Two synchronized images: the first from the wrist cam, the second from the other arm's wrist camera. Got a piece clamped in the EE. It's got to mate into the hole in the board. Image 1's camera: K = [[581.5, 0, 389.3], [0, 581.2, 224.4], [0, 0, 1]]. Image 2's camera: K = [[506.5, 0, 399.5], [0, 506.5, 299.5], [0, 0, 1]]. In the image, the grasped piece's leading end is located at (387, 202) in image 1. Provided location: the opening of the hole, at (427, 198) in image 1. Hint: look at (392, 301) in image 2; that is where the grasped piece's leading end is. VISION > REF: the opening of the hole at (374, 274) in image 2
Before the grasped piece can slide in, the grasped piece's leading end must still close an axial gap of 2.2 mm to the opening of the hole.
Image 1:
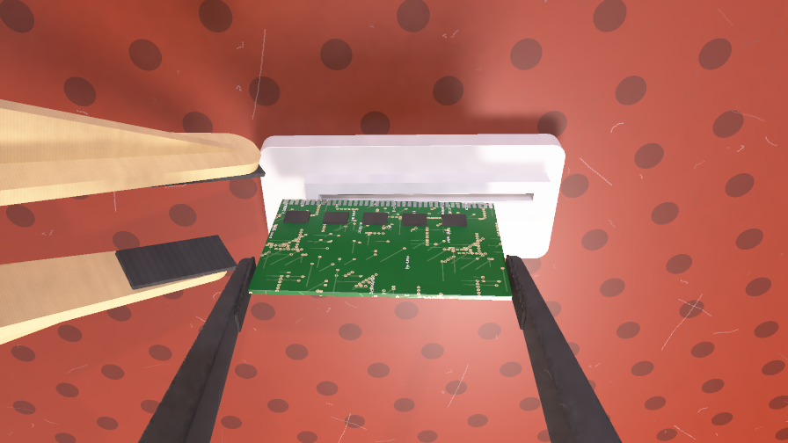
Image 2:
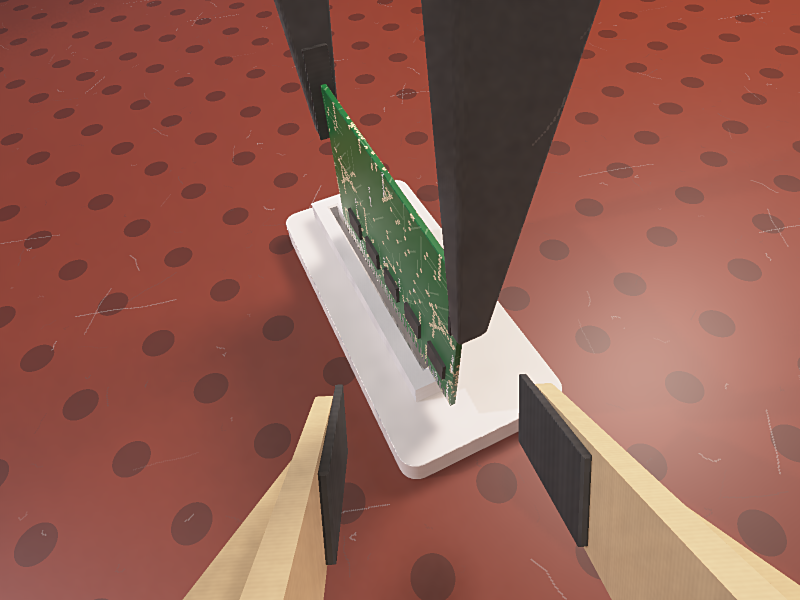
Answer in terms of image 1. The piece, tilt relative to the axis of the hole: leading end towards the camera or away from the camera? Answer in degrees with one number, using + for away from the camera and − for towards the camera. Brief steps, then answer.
If it were straight, the piece would be seen about 32° from end-on
It's seen about 32° from end-on
Its tail end leans 32 - 32 = 0°
=> 0
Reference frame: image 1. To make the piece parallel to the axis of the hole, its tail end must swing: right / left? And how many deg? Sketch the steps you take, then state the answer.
Leading end at (387, 202)
50 mm back along its center line: (379, 288)
If it were straight, that would be at (388, 288)
The difference has a component of 8.6 px left
At about 3.28 px/mm, that's 8.6 / 3.28 = 2.6 mm
Its tail end leans asin(2.6 / 50) = 3° that way, so its leading end points right
=> 3° right
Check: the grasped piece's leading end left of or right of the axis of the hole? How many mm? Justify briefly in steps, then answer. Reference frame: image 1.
Leading end at (387, 202), hole at (427, 198)
Gap along the axis ≈ 2.2 mm
Pushed straight in, it lands at (387, 199)
Its miss has a component of 39.9 px left
Scale that way ≈ 2.64 px/mm
Offset = 39.9 / 2.64 = 15.1 mm
=> 15.1 mm left
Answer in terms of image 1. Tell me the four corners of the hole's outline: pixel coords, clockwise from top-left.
(320, 196), (533, 194), (532, 201), (321, 203)
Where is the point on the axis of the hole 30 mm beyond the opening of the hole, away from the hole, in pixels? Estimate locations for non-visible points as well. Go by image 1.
(432, 245)
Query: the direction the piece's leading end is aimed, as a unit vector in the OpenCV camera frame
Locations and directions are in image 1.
[0.04, -0.56, 0.83]
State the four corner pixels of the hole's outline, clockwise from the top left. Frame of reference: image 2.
(329, 207), (337, 204), (433, 363), (423, 367)
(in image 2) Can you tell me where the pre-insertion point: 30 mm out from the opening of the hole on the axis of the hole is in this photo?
(364, 206)
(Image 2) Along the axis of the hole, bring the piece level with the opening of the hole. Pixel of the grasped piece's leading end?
(393, 305)
